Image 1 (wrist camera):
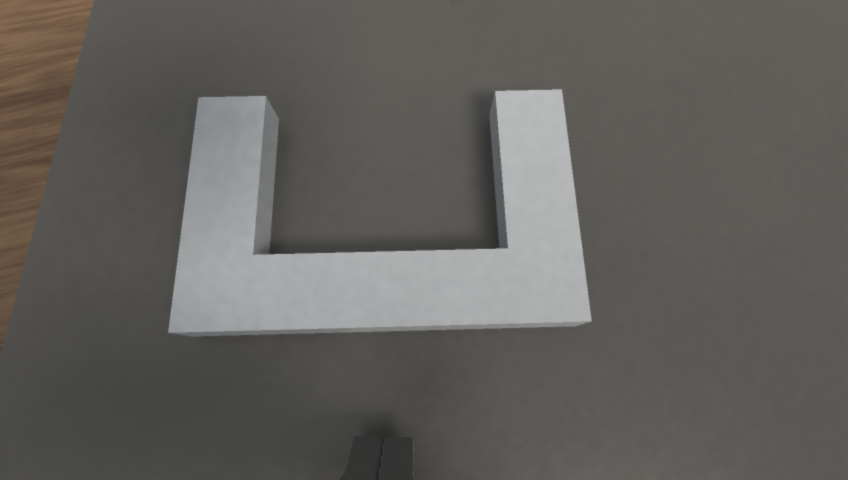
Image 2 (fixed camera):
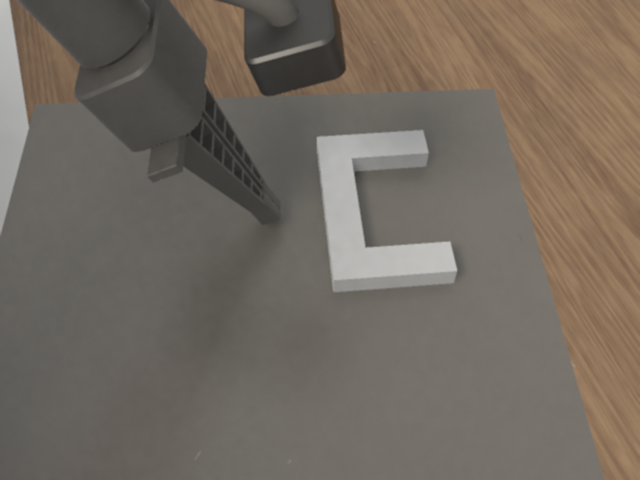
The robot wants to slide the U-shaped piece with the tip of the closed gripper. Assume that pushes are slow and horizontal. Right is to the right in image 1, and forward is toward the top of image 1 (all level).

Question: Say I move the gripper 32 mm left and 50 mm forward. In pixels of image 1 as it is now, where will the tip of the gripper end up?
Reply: (280, 276)

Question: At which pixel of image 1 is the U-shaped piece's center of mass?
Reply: (382, 235)

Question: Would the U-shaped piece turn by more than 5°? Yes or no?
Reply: Yes

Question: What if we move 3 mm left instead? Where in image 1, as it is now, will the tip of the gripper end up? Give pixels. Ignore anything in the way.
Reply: (373, 459)
